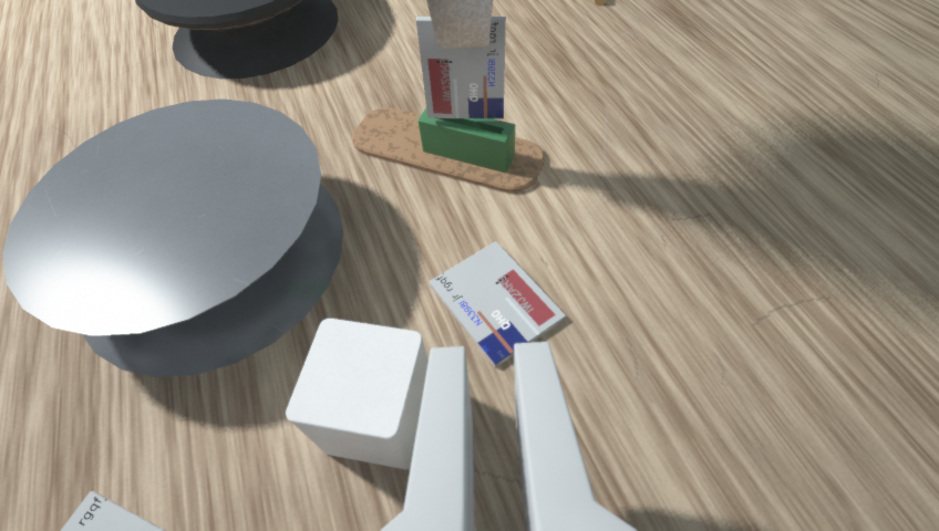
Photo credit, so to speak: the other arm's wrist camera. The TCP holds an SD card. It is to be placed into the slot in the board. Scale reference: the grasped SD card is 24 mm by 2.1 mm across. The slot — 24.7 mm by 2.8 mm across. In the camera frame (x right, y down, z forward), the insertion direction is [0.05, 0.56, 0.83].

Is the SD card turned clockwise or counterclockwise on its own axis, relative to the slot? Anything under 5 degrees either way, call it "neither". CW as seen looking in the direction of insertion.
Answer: Counterclockwise
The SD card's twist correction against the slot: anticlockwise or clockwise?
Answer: The twist correction is clockwise.
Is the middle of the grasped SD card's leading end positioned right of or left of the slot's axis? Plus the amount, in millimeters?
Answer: 0.0 mm
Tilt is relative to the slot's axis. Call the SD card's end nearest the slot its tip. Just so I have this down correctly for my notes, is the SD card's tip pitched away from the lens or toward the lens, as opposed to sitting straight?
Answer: Toward
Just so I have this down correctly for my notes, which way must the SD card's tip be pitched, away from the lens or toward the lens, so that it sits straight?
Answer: Away
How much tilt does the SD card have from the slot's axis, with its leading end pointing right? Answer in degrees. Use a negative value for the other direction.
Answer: -1
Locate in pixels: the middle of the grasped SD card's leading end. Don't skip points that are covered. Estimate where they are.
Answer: (465, 116)
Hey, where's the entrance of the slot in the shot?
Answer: (465, 121)
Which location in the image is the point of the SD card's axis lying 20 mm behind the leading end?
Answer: (462, 59)
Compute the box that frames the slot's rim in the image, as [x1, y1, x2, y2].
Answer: [429, 110, 503, 133]
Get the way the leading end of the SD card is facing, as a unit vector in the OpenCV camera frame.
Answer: [0.03, 0.59, 0.80]
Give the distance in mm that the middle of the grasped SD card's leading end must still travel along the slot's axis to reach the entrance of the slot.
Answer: 1.9 mm
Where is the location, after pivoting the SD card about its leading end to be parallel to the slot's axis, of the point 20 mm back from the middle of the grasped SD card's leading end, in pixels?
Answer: (461, 60)
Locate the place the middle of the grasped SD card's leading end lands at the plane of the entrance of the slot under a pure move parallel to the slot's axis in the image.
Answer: (466, 121)
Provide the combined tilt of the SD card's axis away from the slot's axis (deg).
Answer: 2 degrees
